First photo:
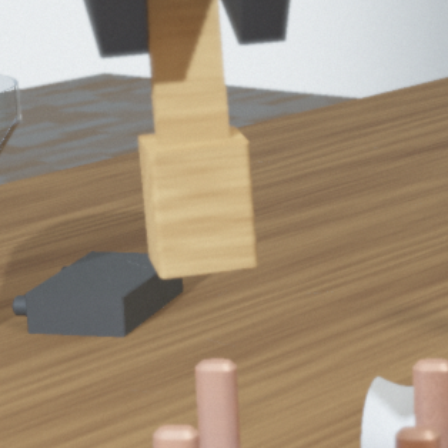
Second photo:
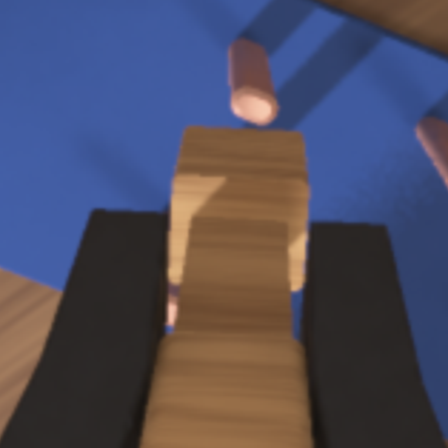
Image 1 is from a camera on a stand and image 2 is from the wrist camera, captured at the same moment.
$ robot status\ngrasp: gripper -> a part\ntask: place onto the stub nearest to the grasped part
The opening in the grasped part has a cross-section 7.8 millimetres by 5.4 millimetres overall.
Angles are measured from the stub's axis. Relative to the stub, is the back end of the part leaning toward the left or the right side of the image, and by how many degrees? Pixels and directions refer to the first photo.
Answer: Toward the left side, 2 degrees
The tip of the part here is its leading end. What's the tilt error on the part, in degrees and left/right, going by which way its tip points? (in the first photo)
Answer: 2° right
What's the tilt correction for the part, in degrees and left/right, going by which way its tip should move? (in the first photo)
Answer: 2° left
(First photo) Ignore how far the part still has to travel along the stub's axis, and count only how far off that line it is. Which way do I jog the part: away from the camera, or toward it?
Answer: away
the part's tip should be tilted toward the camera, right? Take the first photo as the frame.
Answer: yes
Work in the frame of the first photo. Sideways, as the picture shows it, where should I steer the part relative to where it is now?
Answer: Further right
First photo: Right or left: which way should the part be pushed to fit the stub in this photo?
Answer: It should be pushed to the right.
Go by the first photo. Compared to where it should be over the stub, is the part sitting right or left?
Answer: left
